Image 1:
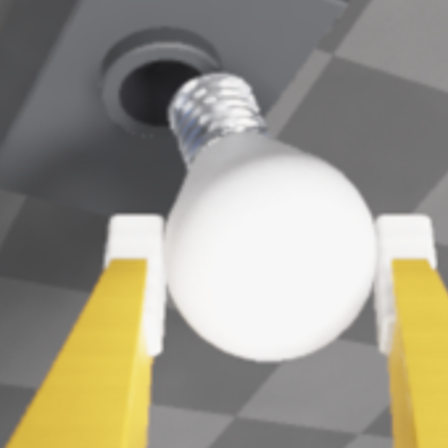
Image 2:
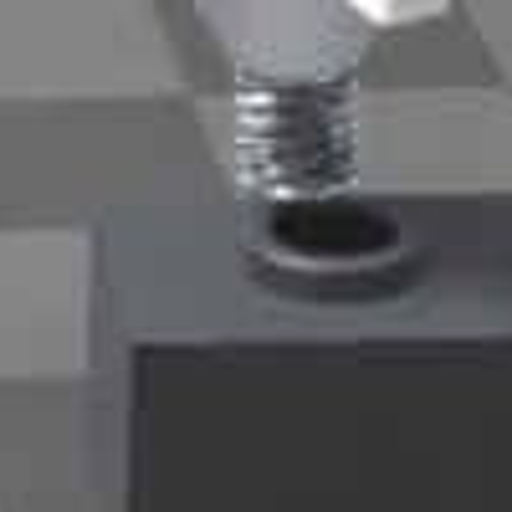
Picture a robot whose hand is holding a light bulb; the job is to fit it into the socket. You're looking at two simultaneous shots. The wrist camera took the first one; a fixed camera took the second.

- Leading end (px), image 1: (209, 103)
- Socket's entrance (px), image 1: (163, 93)
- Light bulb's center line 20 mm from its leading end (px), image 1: (252, 209)
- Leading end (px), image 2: (301, 186)
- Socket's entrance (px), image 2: (334, 231)
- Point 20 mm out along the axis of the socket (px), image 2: (345, 29)
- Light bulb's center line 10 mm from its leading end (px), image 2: (297, 82)
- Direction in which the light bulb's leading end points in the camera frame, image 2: [0.05, 0.88, 0.47]
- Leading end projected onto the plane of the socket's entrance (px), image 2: (299, 209)
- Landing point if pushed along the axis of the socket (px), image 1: (207, 92)
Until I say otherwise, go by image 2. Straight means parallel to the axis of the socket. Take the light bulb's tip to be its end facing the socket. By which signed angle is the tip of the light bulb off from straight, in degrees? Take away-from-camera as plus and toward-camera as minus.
-7.8°
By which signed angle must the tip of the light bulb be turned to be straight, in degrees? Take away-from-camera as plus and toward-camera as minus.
+7.8°
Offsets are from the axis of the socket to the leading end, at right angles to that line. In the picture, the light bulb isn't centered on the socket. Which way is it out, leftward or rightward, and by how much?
Leftward, 3.4 mm
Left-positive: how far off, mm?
3.4 mm
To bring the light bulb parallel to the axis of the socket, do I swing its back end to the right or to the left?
Right
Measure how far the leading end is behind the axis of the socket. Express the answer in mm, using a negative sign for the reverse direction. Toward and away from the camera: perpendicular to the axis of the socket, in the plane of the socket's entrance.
4.9
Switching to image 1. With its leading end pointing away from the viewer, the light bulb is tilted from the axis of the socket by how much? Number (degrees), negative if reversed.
-1.4
